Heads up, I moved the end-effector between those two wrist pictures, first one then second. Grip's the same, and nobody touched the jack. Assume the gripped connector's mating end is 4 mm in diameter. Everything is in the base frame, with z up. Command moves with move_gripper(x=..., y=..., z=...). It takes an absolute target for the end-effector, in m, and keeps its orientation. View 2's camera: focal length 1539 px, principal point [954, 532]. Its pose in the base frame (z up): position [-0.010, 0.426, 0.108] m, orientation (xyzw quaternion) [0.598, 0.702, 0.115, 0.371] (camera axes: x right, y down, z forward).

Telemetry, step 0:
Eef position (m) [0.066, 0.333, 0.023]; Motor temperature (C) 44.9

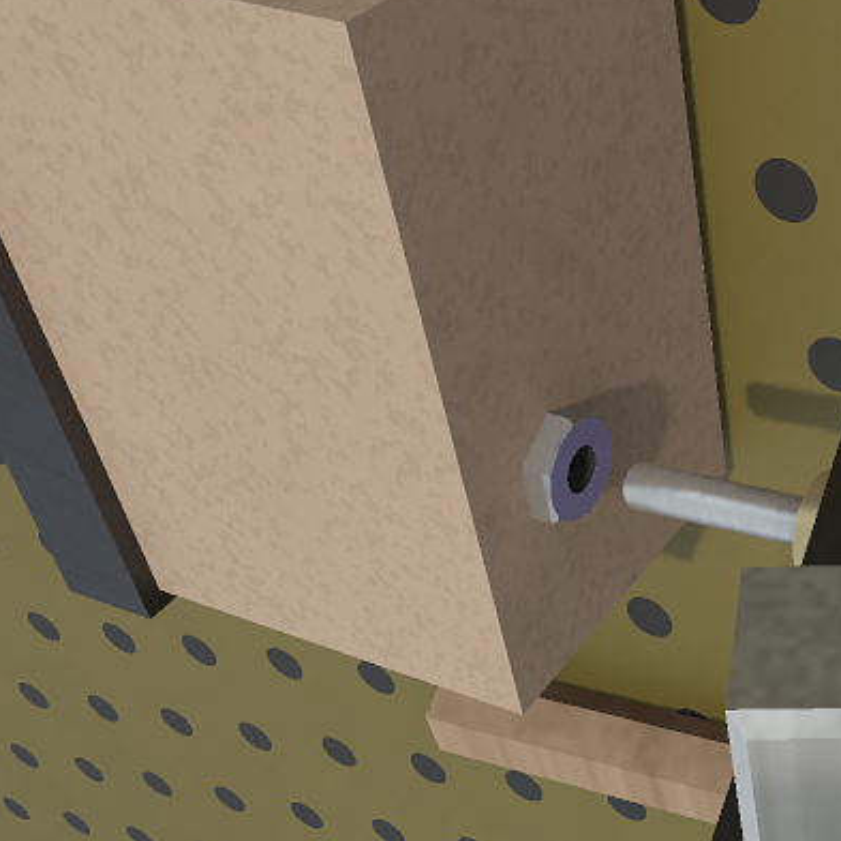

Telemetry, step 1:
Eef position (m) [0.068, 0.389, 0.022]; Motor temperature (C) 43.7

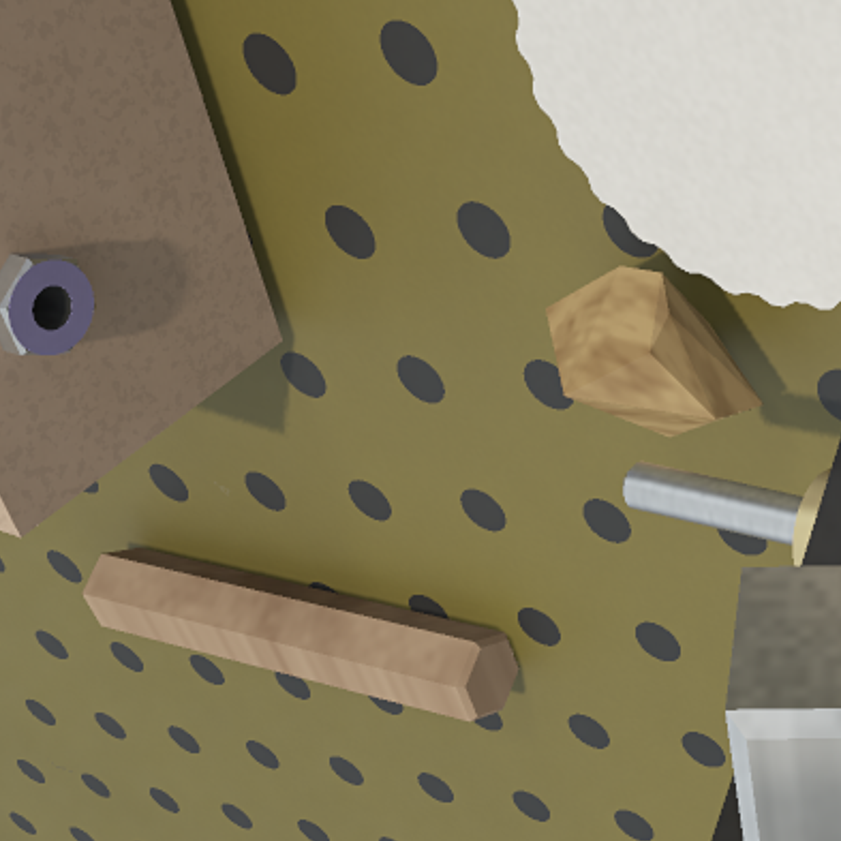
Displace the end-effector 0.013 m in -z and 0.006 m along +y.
move_gripper(x=0.068, y=0.395, z=0.009)
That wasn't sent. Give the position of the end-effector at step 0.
[0.066, 0.333, 0.023]
